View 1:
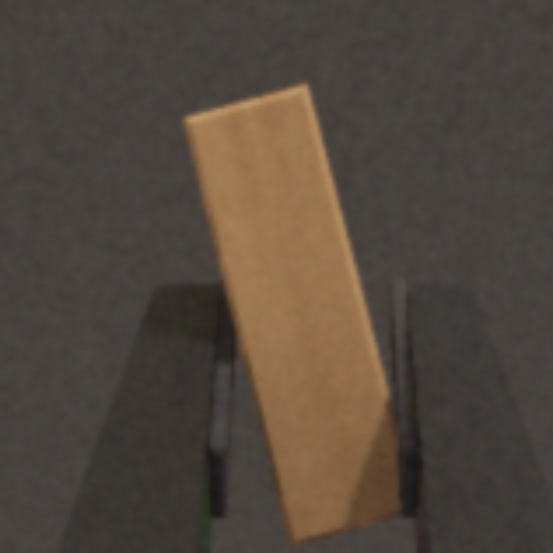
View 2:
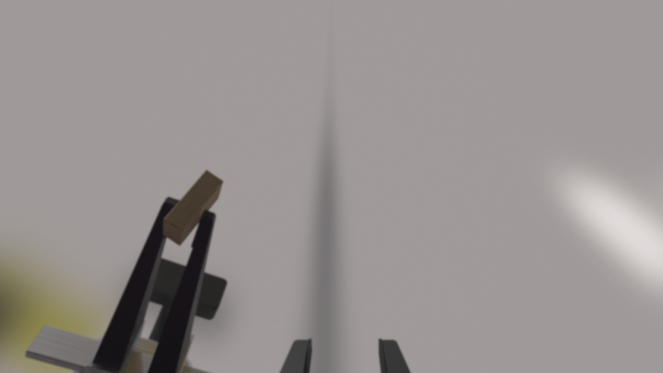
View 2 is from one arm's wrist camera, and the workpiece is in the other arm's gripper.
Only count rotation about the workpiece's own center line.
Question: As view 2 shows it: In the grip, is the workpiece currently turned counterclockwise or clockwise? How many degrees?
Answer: 15 degrees clockwise
